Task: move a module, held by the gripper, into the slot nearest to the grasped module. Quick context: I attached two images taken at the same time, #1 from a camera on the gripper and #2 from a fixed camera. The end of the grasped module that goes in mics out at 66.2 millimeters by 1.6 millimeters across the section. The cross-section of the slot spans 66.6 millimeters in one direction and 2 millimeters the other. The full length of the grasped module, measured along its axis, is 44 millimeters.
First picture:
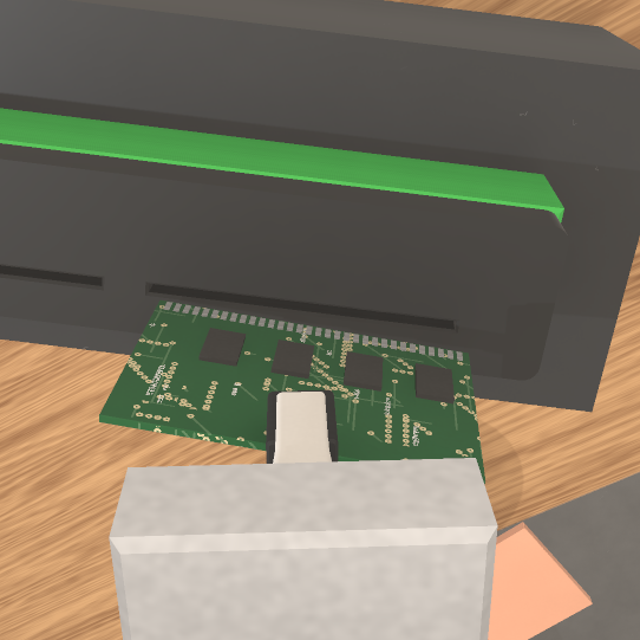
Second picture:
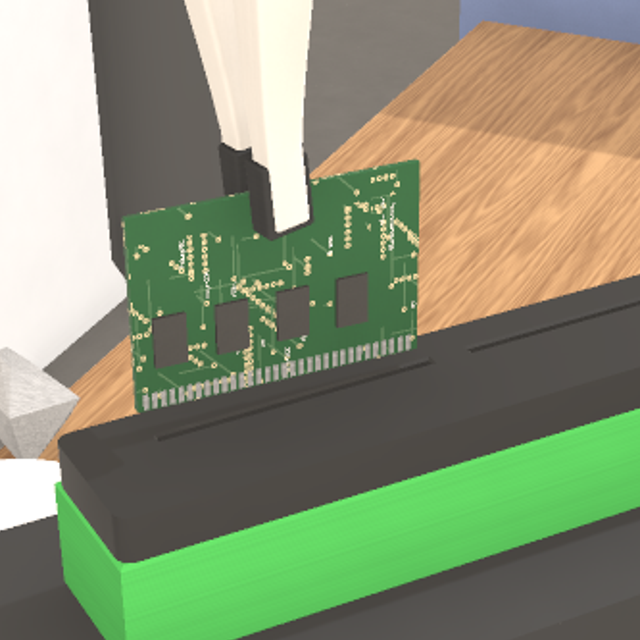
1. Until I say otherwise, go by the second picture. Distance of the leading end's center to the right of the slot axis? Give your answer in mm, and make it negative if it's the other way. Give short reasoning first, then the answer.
Leading end at [279, 379], slot at [297, 397]
Gap along the axis ≈ 4.2 mm
Pushed straight in, it lands at [279, 395]
Its miss has a component of 18.1 px left
Scale that way ≈ 4.59 px/mm
Offset = 18.1 / 4.59 = 3.9 mm
Answer: -3.9
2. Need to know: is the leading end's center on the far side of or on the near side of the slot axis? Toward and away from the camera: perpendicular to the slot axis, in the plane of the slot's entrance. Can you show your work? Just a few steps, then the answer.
The second picture: leading end at [279, 379], slot at [297, 397]
The first picture: leading end at [313, 329], slot at [301, 307]
Let g be the gap along the axis, d the offset away from the second picture's camera, and s the offset to the right in the second picture
s ≈ -3.9 mm
In the second picture it looks 4.1 mm out along the axis: 0.85 g + 0.52 d = 4.1
In the first picture it looks 4.1 mm out along the axis: 0.42 g + 0.83 d - 0.36 s = 4.1
Solving: g = 4.1 mm, d = 1.2 mm
Answer: Far side
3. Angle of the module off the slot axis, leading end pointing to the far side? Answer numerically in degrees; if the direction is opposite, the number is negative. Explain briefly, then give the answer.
If it were straight, the module would be seen about 59° from end-on
It's seen about 62° from end-on
Its back end leans 62 - 59 = 3° to the far side, so its leading end points to the near side
Answer: -3
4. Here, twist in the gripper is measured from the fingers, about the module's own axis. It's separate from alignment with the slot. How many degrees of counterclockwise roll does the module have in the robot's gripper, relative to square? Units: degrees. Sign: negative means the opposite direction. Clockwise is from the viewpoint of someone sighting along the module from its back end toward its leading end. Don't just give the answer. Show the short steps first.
Across its leading end, its midline runs from [141, 410] to [410, 348]
Square in the fingers, that would run from [152, 421] to [397, 339]
So it's rolled about 9° clockwise
Answer: -9
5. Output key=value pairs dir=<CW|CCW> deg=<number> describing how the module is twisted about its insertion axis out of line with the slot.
dir=CW deg=2
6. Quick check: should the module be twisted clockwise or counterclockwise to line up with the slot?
counterclockwise
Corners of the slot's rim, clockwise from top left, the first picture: [152, 285], [452, 322], [451, 330], [152, 293]
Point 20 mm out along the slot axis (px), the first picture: [294, 350]
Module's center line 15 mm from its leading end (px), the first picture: [307, 365]
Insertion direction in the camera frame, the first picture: [0.05, -0.40, 0.91]
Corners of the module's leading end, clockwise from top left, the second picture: [140, 409], [408, 347], [411, 350], [143, 412]
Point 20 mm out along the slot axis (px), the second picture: [296, 316]
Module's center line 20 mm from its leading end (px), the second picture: [277, 294]
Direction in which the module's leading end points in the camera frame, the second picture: [0.03, 0.85, 0.53]
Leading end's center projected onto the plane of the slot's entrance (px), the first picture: [314, 320]
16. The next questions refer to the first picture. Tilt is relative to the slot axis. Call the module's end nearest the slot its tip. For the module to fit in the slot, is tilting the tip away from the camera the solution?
Yes
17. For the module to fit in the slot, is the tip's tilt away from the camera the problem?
No
